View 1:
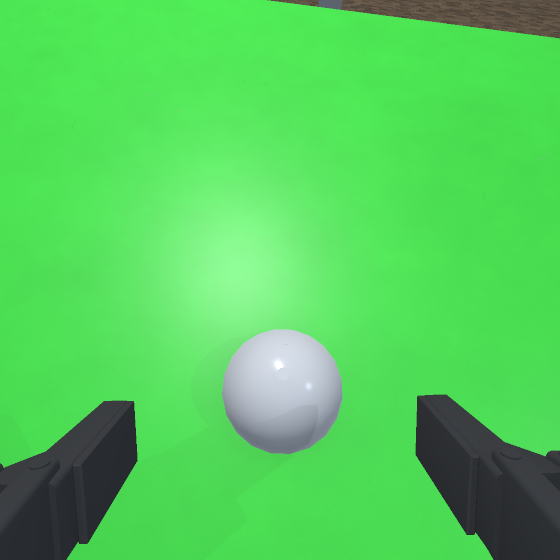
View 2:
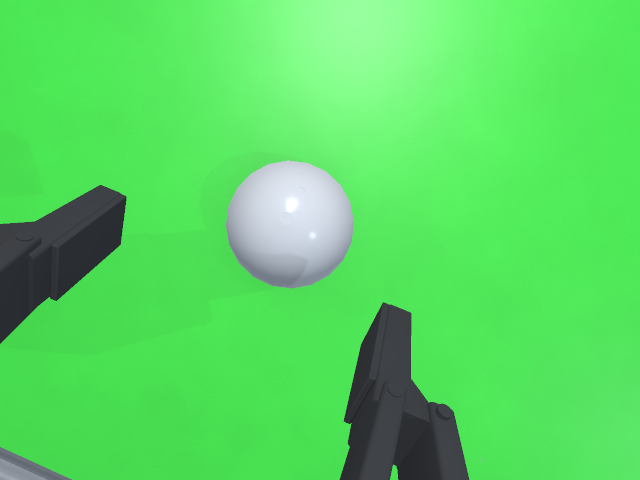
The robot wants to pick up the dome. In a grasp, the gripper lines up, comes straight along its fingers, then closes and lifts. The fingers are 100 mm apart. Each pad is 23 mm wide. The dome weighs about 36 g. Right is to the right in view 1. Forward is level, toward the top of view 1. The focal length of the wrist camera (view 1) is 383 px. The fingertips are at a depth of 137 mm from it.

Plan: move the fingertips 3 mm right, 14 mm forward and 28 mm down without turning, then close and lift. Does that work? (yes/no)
no
